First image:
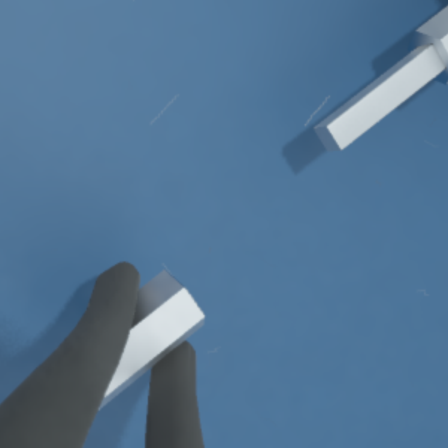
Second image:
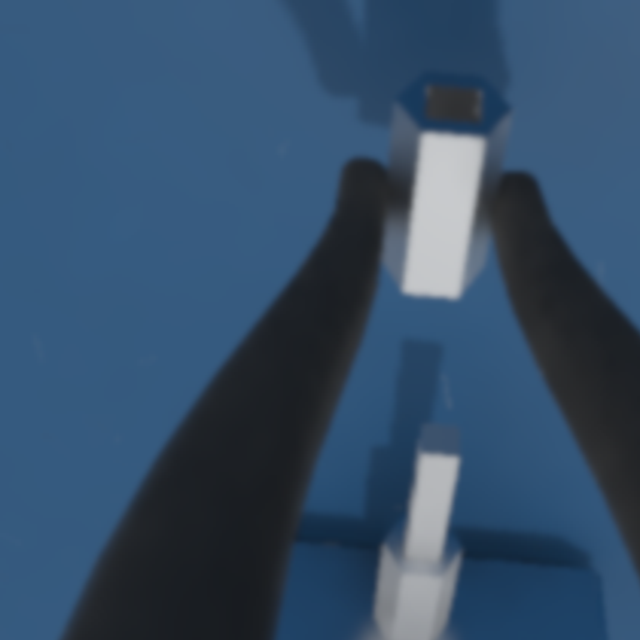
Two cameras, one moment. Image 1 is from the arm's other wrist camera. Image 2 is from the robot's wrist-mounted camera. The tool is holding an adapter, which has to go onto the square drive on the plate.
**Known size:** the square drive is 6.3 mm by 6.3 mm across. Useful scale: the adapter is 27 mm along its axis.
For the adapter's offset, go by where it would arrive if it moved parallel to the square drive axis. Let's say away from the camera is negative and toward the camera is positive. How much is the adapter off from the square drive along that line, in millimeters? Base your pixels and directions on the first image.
+4 mm
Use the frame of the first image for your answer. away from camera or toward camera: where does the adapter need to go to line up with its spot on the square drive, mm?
away from camera, 4 mm
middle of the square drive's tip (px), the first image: (327, 139)
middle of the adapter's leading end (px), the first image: (185, 296)
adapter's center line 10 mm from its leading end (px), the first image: (146, 327)
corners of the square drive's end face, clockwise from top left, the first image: (312, 127), (326, 126), (341, 150), (327, 151)
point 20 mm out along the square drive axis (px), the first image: (257, 193)
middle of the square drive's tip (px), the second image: (440, 440)
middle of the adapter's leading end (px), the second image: (431, 262)
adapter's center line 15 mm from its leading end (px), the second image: (443, 180)
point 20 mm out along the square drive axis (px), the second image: (454, 361)
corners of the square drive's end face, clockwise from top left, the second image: (422, 422), (459, 426), (459, 457), (421, 454)
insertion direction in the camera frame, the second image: [-0.05, 0.77, 0.64]
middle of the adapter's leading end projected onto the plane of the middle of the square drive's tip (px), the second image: (403, 466)
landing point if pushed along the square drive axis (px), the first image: (355, 161)
